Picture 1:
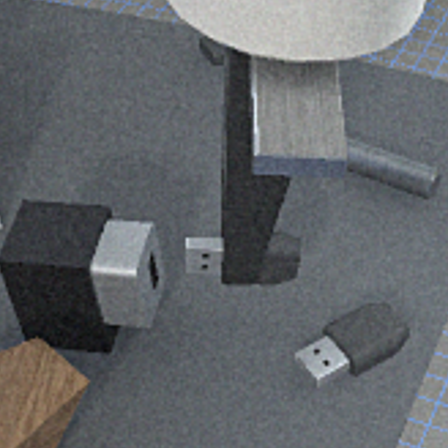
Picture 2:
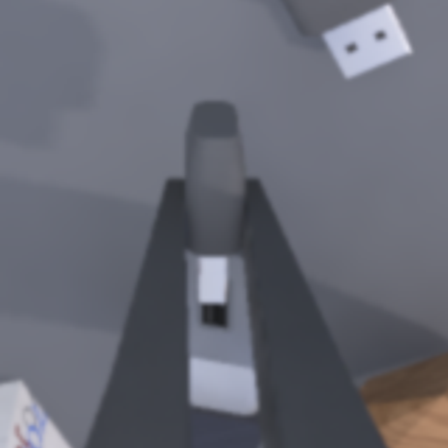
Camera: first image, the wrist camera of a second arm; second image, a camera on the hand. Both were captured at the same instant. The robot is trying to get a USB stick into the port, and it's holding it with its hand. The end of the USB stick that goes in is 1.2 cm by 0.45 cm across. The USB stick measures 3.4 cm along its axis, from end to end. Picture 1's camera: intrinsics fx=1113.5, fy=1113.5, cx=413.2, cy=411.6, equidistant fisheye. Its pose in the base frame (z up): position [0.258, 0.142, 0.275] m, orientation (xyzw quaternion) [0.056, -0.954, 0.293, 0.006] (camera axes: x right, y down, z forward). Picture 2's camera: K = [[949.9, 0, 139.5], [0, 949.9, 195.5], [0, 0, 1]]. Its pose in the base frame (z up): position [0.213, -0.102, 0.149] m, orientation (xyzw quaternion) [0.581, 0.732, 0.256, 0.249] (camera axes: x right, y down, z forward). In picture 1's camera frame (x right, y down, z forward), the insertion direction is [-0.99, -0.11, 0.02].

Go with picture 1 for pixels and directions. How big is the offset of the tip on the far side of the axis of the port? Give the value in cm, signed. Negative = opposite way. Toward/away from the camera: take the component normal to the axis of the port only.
-0.16
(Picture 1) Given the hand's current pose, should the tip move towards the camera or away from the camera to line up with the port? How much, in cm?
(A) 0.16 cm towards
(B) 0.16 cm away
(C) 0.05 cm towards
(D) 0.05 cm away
B
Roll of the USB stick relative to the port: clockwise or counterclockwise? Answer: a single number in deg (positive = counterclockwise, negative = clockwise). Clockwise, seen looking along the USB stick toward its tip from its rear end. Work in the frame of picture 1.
+1
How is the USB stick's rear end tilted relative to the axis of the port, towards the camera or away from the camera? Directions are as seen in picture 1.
away
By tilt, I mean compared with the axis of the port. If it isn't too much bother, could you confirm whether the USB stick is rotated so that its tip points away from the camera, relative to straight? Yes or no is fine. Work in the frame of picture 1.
No
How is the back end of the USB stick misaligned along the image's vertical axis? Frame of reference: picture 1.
Tilted up
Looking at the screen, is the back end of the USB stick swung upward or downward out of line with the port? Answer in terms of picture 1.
upward
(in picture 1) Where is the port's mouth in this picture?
(153, 271)
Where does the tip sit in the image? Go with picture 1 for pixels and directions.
(185, 255)
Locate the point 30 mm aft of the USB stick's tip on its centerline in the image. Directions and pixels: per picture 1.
(285, 258)
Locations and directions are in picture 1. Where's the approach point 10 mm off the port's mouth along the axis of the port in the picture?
(185, 274)
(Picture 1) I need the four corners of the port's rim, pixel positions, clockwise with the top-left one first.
(152, 251), (158, 279), (154, 291), (148, 264)
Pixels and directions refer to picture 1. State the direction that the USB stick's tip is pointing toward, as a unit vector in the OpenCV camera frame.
[-0.97, -0.01, -0.25]
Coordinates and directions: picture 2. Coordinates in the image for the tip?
(211, 283)
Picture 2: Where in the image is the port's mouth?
(215, 301)
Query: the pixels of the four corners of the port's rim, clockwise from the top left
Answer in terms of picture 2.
(202, 275), (227, 280), (227, 329), (201, 324)
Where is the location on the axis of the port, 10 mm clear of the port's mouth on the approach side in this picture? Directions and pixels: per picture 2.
(228, 267)
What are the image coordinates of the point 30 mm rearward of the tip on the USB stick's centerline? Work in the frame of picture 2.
(214, 139)
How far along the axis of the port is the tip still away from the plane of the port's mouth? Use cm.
1.00 cm
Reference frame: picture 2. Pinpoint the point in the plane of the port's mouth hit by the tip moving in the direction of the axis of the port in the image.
(197, 318)
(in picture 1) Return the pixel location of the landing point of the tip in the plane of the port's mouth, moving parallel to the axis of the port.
(153, 252)
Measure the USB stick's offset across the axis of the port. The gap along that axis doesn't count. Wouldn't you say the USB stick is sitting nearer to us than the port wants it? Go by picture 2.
Yes
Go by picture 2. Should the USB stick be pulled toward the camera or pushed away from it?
pushed
